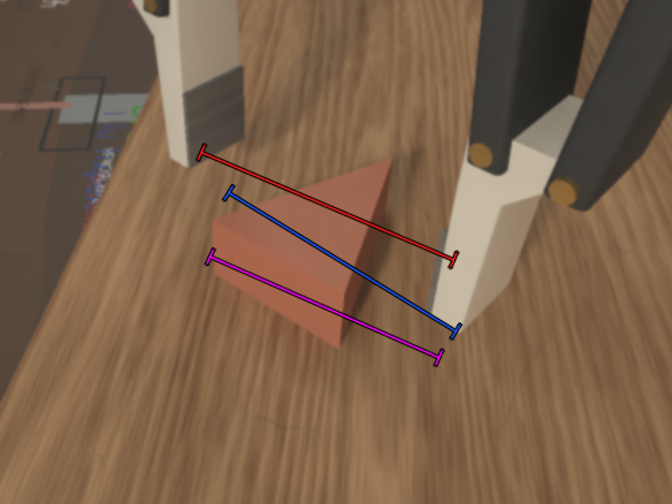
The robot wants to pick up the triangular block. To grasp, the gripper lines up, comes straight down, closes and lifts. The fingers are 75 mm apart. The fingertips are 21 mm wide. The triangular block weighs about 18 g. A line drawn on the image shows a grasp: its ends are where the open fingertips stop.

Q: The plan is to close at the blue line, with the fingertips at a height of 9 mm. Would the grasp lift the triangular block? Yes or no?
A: Yes
